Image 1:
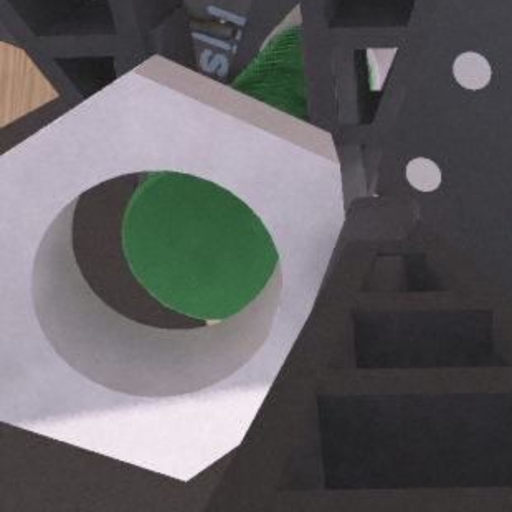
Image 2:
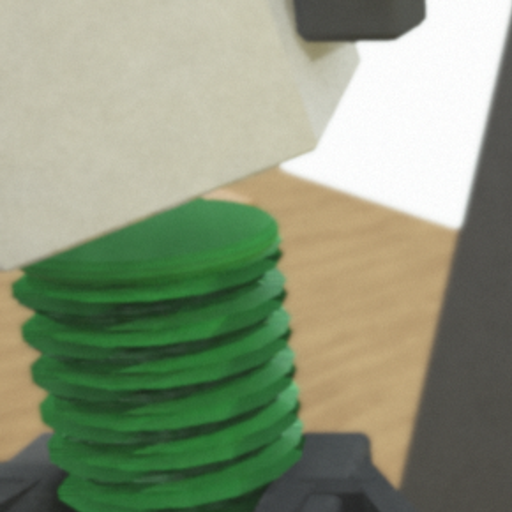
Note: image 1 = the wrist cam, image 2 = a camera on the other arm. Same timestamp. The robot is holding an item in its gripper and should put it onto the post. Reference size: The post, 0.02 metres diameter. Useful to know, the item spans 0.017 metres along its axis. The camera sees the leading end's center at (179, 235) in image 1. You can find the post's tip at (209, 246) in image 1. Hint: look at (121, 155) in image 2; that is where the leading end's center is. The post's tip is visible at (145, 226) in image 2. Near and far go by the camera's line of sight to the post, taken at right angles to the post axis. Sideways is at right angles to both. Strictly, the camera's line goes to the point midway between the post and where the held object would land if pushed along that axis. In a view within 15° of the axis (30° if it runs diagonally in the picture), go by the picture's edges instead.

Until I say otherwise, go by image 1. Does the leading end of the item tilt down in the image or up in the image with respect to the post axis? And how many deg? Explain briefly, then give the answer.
Leading end at (179, 235)
10 mm back along its center line: (169, 263)
If it were straight, that would be at (146, 280)
The difference has a component of 15.0 px up in the image
At about 9.78 px/mm, that's 15.0 / 9.78 = 1.5 mm
Its tail end leans asin(1.5 / 10) = 9° that way, so its leading end points down in the image
=> Down, 9°
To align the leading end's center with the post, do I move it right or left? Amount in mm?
Right, 0.9 mm
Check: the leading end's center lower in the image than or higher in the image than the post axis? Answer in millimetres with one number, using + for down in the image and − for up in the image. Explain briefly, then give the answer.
Leading end at (179, 235), post at (209, 246)
Gap along the axis ≈ 6.0 mm
Pushed straight on, it lands at (196, 212)
Its miss has a component of 34.4 px up in the image
Scale that way ≈ 8.48 px/mm
Offset = 34.4 / 8.48 = 4.1 mm
=> -4.1
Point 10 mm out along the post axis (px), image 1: (181, 288)
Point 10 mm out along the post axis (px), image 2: (120, 86)
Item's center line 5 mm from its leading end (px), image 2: (87, 83)
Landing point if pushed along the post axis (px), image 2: (136, 241)
